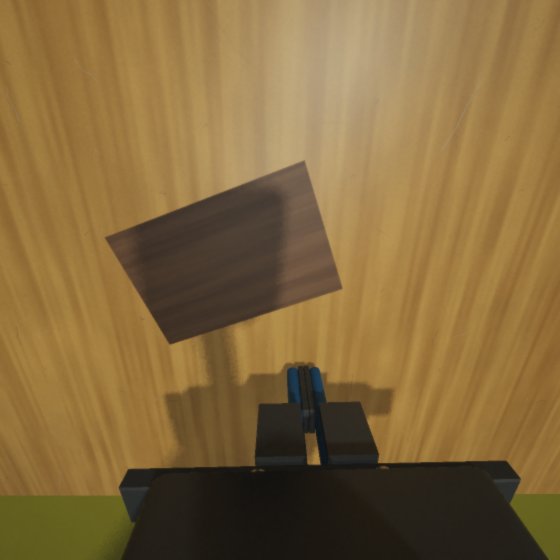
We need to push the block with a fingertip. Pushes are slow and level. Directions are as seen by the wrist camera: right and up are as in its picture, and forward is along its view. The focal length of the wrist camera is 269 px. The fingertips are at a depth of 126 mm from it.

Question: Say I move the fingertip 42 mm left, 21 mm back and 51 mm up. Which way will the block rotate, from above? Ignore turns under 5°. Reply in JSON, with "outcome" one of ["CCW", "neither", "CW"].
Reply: {"outcome": "CW"}
